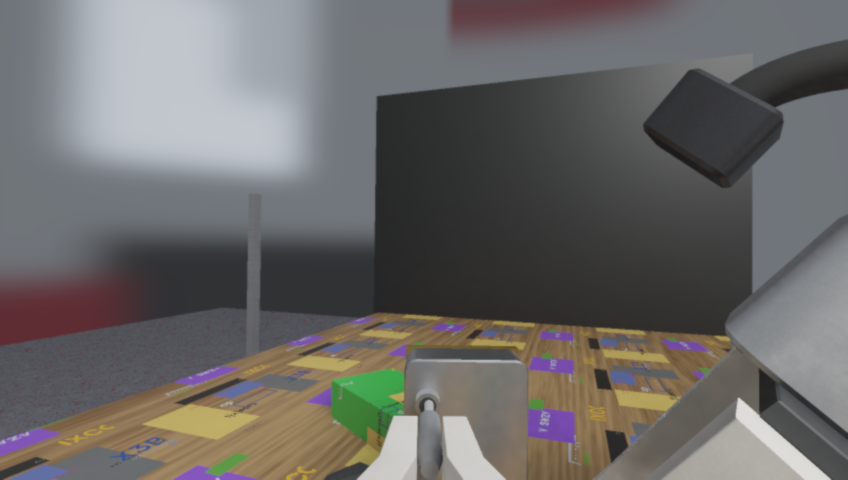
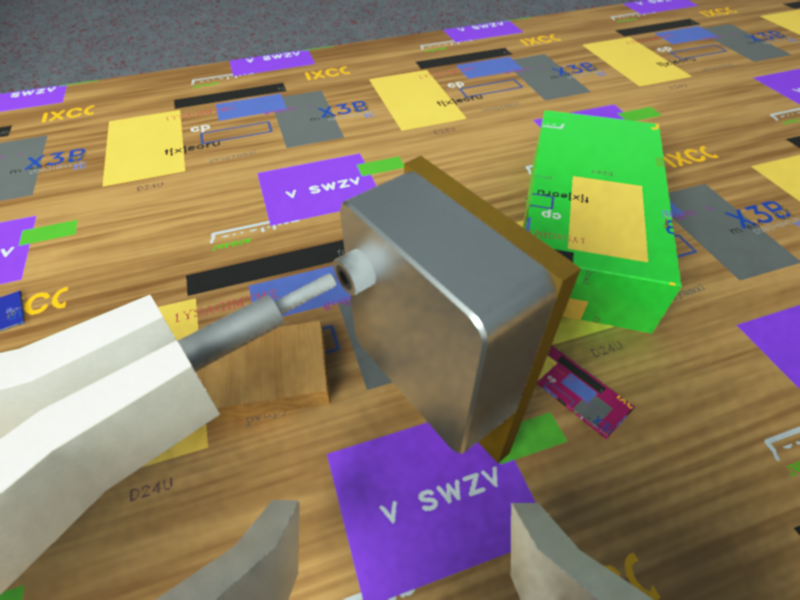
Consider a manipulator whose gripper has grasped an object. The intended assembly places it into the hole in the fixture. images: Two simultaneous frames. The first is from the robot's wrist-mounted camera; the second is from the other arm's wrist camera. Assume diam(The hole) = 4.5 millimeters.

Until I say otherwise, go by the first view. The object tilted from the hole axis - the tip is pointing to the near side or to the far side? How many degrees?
0 degrees

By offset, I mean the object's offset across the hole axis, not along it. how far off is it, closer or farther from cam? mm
closer, 2.1 mm

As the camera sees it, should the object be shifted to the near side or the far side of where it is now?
the far side

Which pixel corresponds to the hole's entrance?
(427, 406)

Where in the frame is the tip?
(428, 404)

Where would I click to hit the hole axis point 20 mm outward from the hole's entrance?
(428, 424)

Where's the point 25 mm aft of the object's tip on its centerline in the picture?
(429, 428)

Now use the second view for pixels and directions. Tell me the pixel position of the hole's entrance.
(343, 277)

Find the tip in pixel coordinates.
(333, 278)

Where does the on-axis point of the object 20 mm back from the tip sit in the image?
(268, 313)

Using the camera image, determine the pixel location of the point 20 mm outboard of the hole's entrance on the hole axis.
(280, 311)

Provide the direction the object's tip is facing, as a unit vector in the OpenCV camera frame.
[0.80, -0.46, 0.39]

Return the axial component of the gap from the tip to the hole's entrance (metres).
0.0034

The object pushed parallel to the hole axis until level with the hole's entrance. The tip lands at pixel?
(344, 273)

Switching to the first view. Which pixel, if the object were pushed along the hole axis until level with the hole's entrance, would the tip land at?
(428, 401)
